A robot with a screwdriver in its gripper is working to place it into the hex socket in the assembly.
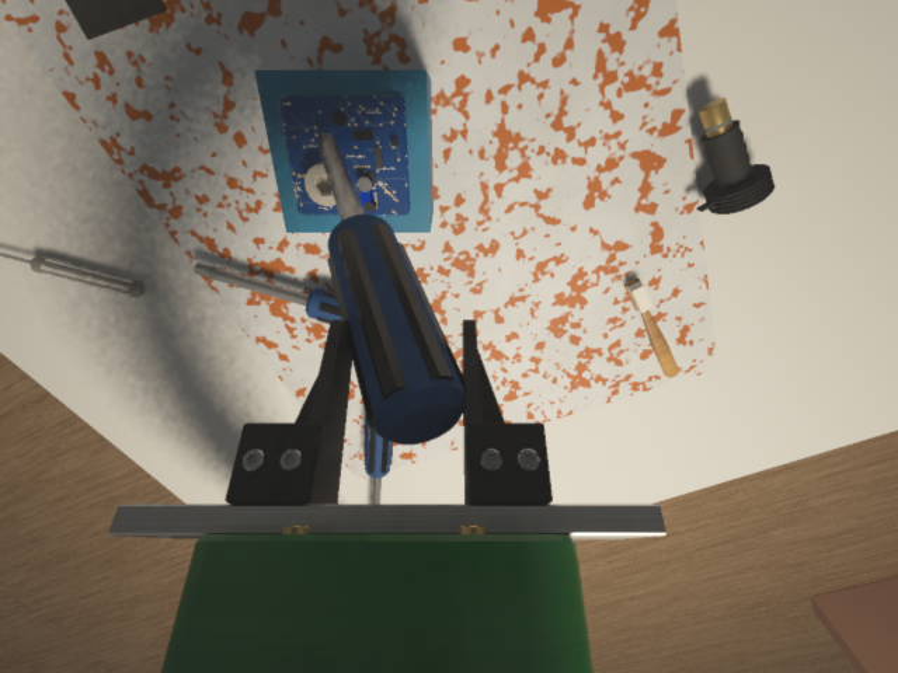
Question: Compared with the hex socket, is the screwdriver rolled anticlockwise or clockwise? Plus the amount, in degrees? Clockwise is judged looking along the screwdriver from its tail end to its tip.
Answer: 5° clockwise

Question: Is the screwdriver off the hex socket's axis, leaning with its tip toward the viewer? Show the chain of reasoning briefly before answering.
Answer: Tip at x=326, y=141
50 mm back along its center line: x=345, y=194
If it were straight, that would be at x=289, y=148
The difference has a component of 25.3 px toward the viewer
At about 2.48 px/mm, that's 25.3 / 2.48 = 10.2 mm
Its tail end leans asin(10.2 / 50) = 12° that way, so its tip points away from the viewer
Answer: no

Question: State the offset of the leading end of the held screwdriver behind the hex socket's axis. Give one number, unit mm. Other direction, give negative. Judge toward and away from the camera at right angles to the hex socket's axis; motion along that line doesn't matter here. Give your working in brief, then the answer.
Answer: Tip at x=326, y=141, hex socket at x=324, y=185
Gap along the axis ≈ 2.2 mm
Pushed straight in, it lands at x=327, y=140
Its miss has a component of 21.2 px toward the viewer
Scale that way ≈ 1.94 px/mm
Offset = 21.2 / 1.94 = 10.9 mm
Answer: -10.9

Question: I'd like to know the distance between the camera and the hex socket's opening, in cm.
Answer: 22.6 cm

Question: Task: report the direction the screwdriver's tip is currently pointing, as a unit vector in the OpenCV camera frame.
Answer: [-0.34, -0.73, 0.60]

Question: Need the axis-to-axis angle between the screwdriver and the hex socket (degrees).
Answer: 29
